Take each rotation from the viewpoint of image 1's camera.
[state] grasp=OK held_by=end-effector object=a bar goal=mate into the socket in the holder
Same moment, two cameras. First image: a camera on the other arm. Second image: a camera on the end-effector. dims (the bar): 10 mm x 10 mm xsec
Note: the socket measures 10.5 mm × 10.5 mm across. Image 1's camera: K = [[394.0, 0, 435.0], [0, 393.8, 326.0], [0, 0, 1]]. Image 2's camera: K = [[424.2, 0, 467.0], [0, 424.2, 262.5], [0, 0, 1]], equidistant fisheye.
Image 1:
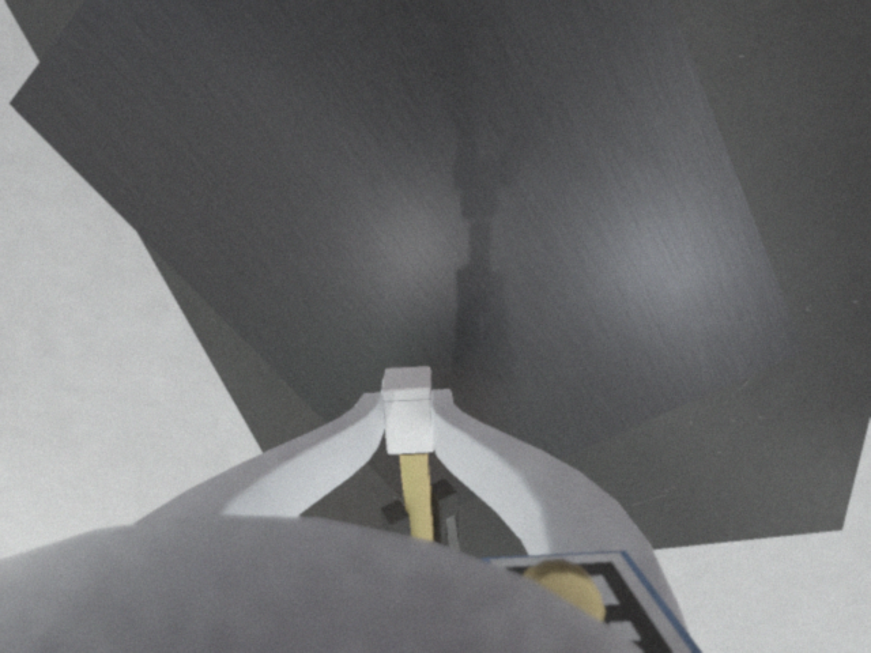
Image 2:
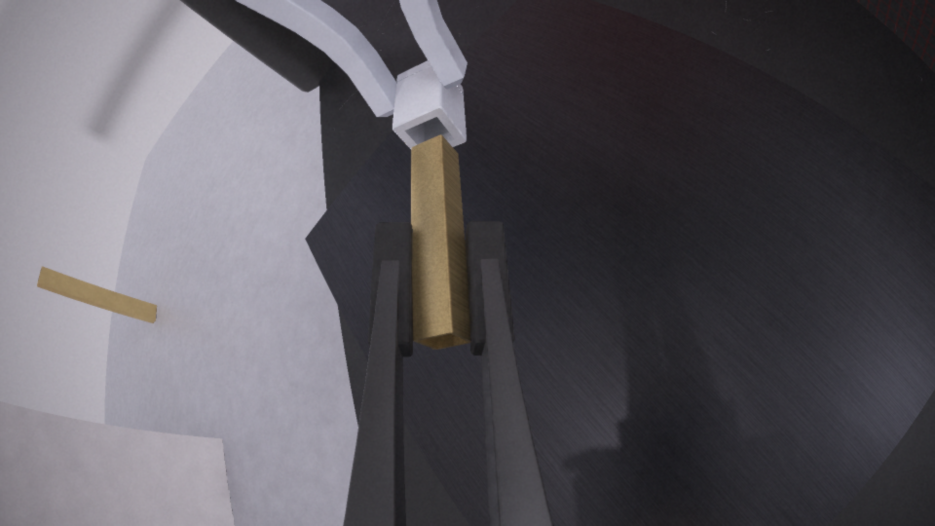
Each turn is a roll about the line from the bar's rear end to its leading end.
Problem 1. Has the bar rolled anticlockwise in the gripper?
No
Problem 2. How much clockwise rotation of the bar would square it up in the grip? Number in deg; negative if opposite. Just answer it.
-30
